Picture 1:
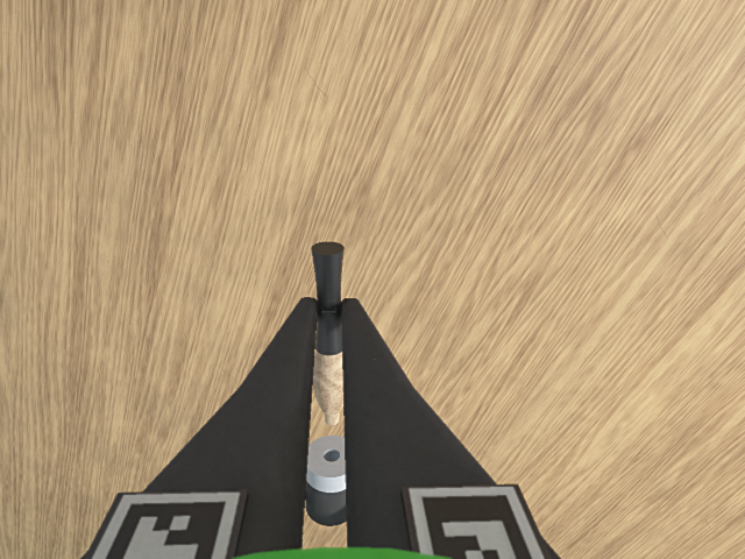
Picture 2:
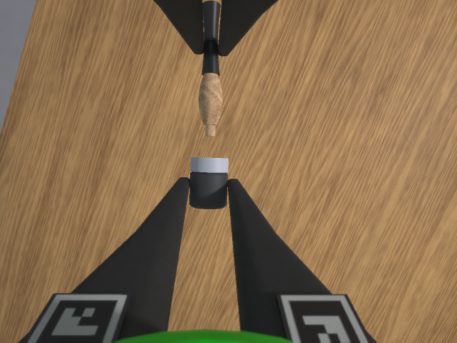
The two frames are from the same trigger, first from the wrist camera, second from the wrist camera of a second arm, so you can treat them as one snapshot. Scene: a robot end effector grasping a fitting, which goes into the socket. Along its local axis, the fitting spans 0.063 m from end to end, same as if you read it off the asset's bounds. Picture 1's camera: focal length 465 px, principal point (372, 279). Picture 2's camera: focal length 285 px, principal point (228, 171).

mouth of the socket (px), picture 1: (331, 455)
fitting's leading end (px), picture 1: (331, 420)
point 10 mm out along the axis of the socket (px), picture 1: (331, 432)
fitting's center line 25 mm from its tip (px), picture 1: (330, 360)
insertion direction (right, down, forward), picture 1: [-0.04, 0.90, 0.42]
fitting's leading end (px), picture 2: (210, 136)
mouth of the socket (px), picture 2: (209, 157)
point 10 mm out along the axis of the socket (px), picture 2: (210, 137)
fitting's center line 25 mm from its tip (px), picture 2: (210, 85)
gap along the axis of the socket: 10.9 mm
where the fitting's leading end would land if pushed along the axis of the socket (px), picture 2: (209, 157)
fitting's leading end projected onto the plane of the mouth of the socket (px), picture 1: (331, 444)

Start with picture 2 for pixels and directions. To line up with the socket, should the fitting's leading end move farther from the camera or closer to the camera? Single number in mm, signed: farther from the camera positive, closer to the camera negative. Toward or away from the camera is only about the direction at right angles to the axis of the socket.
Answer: -4.9

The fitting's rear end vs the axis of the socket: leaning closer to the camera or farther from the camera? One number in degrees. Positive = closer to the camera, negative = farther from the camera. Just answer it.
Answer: +2

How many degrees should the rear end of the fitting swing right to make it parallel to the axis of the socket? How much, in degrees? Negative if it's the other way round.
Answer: +1

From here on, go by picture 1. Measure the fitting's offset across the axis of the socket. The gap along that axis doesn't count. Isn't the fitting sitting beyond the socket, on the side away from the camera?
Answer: Yes

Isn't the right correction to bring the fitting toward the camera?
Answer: Yes
